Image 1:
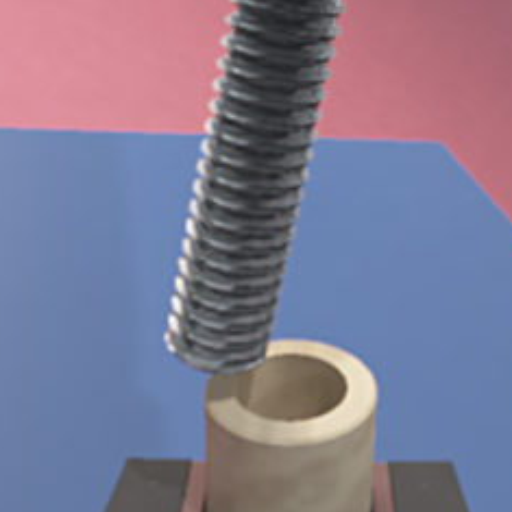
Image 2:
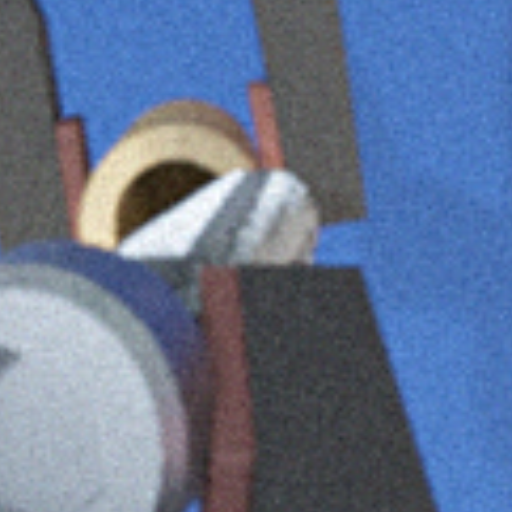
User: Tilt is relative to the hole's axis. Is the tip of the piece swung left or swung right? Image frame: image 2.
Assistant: It's swung right.
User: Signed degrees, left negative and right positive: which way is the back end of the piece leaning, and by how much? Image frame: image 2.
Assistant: -11°
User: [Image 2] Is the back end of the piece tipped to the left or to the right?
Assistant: left
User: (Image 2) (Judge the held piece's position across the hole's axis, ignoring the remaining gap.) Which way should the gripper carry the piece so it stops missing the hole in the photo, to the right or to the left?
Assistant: It should carry it to the left.
